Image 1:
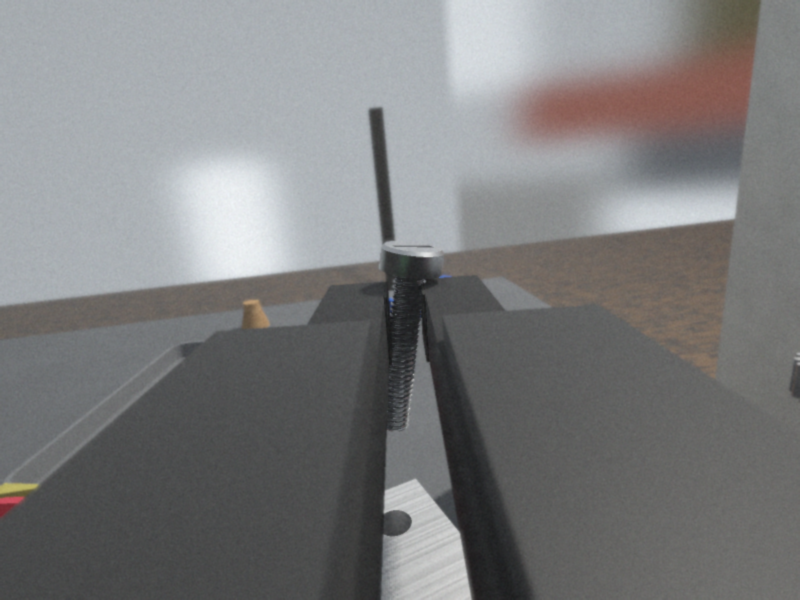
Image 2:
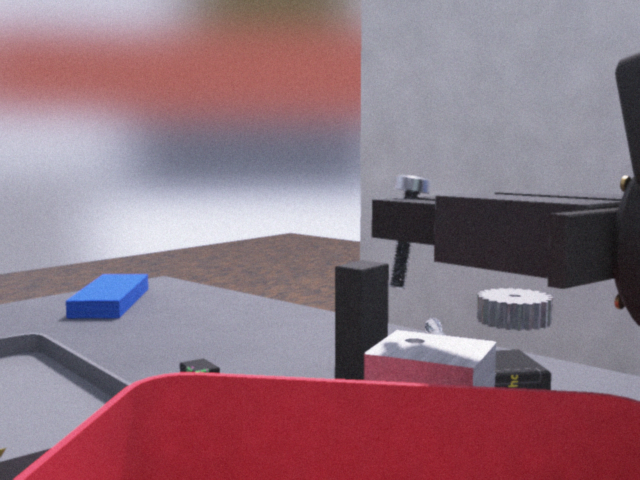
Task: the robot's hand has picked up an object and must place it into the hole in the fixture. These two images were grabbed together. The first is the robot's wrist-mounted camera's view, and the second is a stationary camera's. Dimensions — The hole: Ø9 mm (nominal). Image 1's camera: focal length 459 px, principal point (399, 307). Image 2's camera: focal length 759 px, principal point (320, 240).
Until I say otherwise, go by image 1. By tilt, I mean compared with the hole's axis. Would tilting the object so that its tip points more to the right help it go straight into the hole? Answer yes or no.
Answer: yes
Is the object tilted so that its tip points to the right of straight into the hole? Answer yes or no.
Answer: no
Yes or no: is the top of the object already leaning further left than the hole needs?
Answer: no
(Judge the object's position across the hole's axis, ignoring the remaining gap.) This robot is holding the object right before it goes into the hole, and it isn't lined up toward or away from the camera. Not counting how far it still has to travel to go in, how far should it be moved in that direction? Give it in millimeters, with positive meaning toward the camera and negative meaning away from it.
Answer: +12 mm
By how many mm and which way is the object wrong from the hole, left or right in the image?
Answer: 3 mm right
